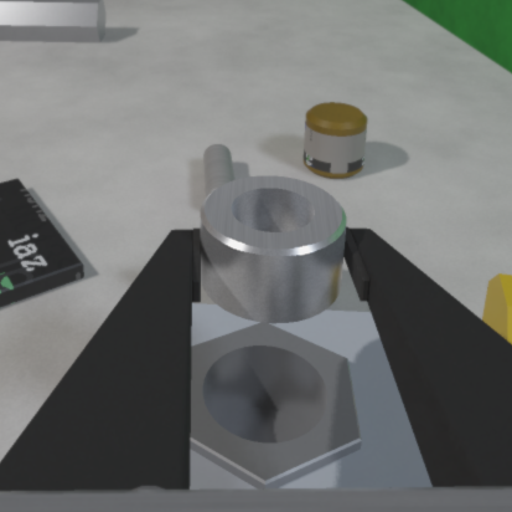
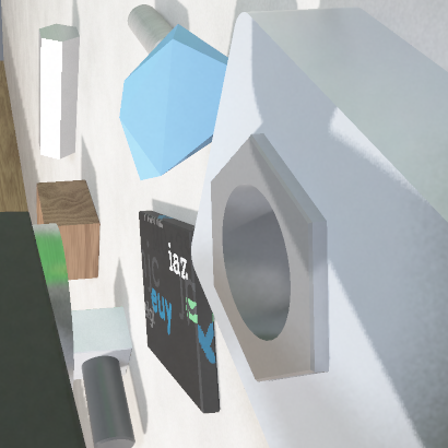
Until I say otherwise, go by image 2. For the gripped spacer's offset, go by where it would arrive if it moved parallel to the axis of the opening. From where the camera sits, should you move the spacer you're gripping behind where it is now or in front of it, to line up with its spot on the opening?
Behind
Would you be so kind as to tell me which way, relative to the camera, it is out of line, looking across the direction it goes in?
Toward the camera
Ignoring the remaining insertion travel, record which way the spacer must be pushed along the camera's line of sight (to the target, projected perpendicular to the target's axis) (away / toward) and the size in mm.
Away, 4.2 mm
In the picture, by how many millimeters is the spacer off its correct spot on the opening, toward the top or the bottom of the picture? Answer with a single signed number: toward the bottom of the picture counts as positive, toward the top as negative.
+4.9 mm
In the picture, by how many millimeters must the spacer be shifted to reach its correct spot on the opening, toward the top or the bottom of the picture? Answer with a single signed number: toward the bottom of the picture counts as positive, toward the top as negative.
-4.9 mm
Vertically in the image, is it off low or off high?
Low
